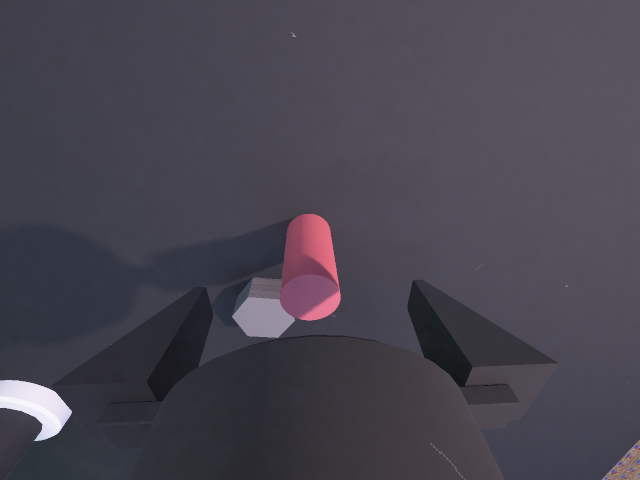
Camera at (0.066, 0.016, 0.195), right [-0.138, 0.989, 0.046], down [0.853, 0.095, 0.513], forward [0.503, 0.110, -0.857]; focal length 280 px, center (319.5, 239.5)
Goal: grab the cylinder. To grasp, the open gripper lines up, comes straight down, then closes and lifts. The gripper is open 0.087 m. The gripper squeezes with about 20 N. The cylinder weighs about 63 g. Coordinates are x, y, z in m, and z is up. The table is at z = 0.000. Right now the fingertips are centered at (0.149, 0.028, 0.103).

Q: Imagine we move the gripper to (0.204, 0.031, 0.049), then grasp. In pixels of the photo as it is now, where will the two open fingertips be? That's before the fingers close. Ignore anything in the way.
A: (242, 305) and (366, 301)

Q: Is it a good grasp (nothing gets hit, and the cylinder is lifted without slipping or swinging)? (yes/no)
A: no

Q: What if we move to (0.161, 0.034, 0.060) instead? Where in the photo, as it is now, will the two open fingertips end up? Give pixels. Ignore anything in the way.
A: (243, 265) and (391, 261)

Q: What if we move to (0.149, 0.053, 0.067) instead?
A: (276, 258) and (432, 254)
